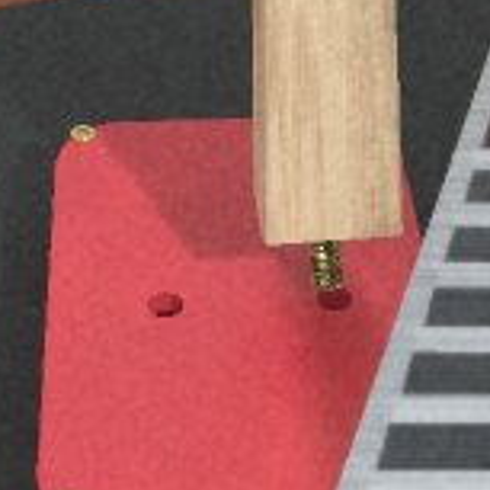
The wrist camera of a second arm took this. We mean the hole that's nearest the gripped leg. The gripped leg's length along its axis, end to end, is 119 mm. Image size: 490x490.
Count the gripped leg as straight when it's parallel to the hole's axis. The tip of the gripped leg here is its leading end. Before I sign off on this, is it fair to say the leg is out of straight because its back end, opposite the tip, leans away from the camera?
Yes

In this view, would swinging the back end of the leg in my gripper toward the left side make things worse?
Yes

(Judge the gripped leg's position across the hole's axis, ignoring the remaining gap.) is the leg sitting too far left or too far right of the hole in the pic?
too far left
